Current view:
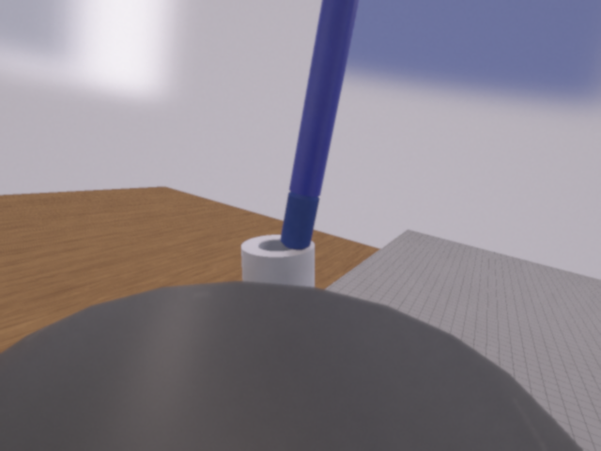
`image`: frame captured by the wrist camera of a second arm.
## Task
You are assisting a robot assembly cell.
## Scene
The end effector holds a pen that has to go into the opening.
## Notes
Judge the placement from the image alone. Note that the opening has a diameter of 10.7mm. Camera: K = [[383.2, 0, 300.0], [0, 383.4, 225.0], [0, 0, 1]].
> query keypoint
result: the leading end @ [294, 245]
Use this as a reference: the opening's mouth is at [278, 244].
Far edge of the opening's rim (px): [278, 239]
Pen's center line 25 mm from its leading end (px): [312, 149]
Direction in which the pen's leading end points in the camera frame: [-0.18, 0.94, 0.31]
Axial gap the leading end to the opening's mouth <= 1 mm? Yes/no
Yes
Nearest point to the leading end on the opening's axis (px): [278, 242]
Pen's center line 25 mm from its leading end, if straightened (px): [294, 147]
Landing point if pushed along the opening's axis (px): [294, 248]
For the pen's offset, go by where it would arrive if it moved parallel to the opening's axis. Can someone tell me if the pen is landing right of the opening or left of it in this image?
It's landing right of it.
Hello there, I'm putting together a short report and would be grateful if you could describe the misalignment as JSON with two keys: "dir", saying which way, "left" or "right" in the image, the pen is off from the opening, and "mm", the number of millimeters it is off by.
{"dir": "right", "mm": 4.3}
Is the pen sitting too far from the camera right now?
No
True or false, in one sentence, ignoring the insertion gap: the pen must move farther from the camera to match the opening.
True, it must move farther from the camera.
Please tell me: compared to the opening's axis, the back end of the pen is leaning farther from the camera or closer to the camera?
Closer
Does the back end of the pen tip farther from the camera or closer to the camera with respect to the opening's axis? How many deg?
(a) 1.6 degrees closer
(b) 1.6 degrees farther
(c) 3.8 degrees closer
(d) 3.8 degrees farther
c
